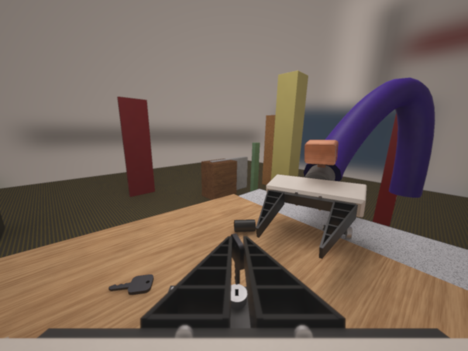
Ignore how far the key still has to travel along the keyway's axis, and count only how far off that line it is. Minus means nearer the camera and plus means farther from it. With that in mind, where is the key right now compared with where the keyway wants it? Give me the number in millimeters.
-1.5 mm

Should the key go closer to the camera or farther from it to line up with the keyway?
Farther

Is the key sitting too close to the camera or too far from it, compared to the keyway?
Too close
